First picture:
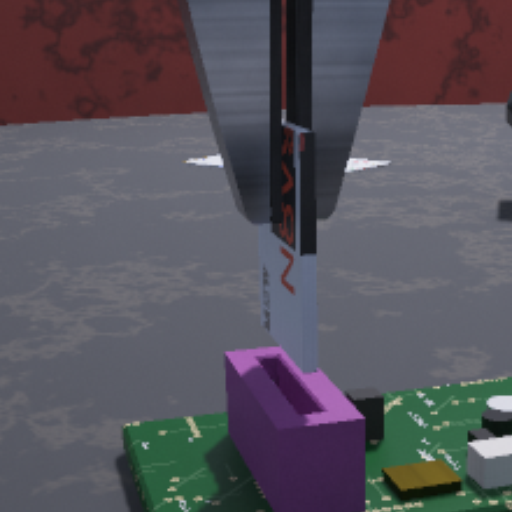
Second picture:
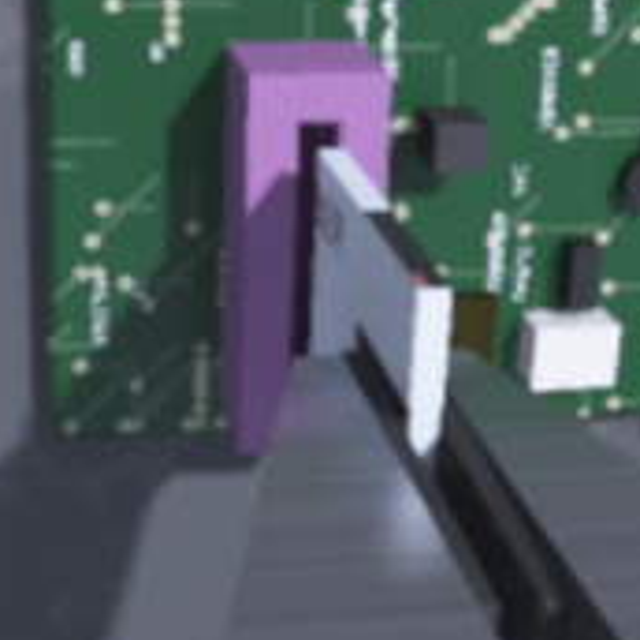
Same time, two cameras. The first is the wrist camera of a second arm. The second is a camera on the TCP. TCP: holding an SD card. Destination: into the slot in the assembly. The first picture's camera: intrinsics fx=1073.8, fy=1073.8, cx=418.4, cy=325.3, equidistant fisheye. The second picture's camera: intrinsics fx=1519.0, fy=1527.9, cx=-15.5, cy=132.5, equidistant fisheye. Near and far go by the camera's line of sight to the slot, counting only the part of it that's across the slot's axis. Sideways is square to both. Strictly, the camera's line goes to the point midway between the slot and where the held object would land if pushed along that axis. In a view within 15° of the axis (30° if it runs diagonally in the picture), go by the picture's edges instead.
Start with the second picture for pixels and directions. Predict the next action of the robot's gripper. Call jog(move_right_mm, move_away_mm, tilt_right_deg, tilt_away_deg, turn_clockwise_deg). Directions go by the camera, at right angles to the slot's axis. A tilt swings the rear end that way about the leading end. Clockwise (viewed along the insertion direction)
jog(0.0, -0.1, 0, 0, 0)
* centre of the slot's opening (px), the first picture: [288, 382]
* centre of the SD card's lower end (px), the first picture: [287, 347]
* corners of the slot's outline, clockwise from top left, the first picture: [256, 357], [278, 354], [324, 411], [300, 414]
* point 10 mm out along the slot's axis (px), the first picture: [286, 315]
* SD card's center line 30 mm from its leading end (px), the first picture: [283, 137]
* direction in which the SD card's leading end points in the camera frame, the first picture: [-0.01, 0.96, 0.29]
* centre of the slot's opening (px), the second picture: [314, 270]
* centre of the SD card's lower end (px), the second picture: [325, 292]
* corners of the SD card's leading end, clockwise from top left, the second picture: [318, 149], [344, 149], [330, 425], [306, 427]
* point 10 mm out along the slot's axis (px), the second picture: [336, 312]
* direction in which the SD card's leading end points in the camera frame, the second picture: [0.02, -0.24, 0.97]
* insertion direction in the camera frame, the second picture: [0.02, -0.24, 0.97]
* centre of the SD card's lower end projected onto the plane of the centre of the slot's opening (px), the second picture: [314, 270]
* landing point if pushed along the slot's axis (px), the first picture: [288, 382]
